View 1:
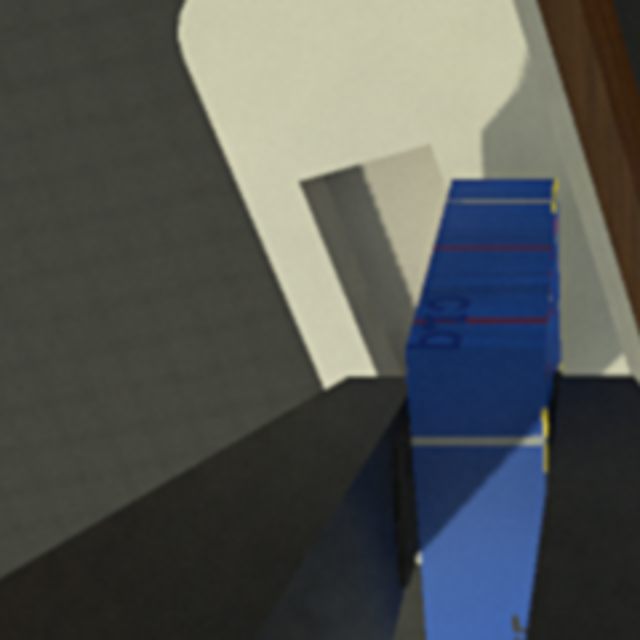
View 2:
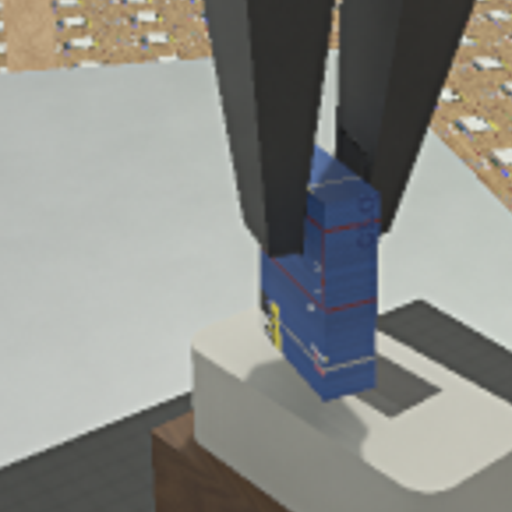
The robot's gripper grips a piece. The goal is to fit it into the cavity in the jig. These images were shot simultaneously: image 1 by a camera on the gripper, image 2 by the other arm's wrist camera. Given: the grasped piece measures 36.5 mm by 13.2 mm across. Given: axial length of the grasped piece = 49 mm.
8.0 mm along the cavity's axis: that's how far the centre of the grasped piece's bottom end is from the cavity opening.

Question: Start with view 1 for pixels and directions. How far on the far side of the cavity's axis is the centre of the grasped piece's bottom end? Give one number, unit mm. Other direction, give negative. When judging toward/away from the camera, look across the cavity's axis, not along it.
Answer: -5.2
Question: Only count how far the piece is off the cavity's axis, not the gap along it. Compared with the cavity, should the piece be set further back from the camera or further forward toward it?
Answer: Further back
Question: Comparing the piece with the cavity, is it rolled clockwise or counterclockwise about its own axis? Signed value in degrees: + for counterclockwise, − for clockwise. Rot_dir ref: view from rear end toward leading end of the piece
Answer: -16.0
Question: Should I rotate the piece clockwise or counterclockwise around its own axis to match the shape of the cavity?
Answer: counterclockwise
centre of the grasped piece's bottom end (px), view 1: (509, 313)
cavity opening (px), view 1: (418, 304)
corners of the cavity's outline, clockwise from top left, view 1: (298, 181), (430, 143), (528, 417), (406, 449)
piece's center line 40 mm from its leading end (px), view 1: (489, 467)
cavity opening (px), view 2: (358, 369)
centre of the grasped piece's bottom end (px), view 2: (315, 357)
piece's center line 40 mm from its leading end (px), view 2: (315, 206)
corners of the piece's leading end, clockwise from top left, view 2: (260, 329), (308, 317), (375, 388), (324, 402)
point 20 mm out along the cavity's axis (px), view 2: (360, 298)
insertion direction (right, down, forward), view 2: [-0.03, 0.91, 0.41]
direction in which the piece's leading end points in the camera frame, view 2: [-0.02, 0.91, 0.41]
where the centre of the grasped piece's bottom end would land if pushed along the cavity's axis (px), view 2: (315, 385)
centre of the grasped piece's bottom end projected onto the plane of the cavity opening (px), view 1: (512, 289)
